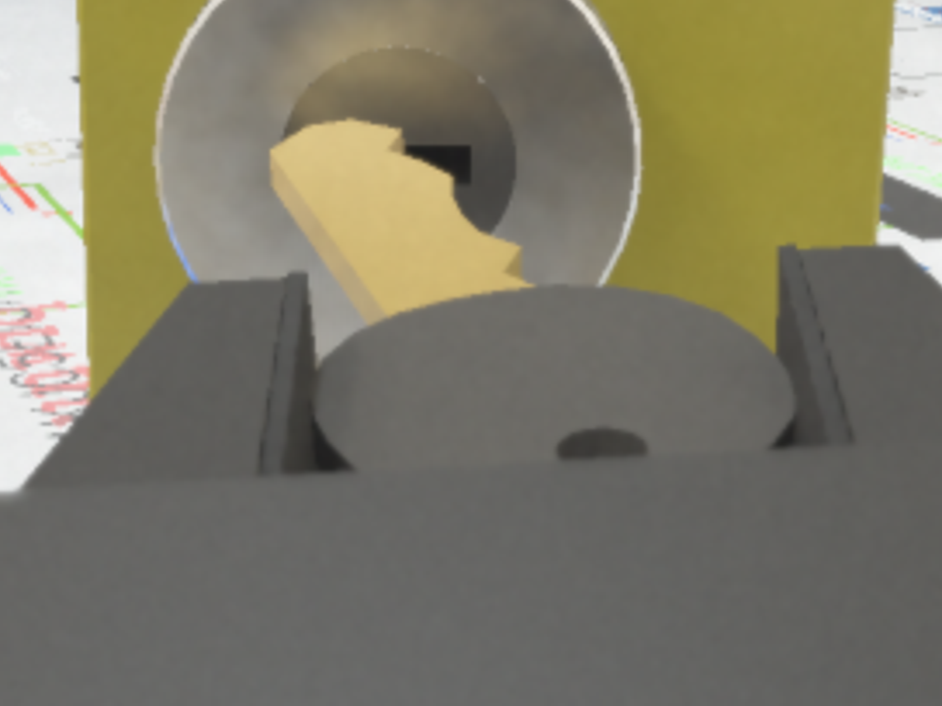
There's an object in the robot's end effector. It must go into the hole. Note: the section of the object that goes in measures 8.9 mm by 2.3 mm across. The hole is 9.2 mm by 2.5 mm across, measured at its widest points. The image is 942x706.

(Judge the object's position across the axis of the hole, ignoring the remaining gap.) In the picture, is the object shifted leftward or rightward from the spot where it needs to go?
It's shifted leftward.

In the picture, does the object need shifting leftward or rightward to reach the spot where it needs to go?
It needs shifting rightward.

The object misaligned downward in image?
No

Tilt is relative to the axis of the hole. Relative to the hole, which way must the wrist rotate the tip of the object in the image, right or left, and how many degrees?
Right, 18 degrees

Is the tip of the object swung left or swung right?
It's swung left.

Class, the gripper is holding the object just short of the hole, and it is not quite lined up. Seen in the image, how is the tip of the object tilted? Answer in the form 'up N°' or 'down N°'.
up 7°

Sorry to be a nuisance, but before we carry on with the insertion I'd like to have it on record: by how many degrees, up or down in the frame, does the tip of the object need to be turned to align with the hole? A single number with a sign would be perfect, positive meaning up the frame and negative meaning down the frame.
-7°

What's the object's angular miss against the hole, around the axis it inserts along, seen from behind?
5 degrees counterclockwise
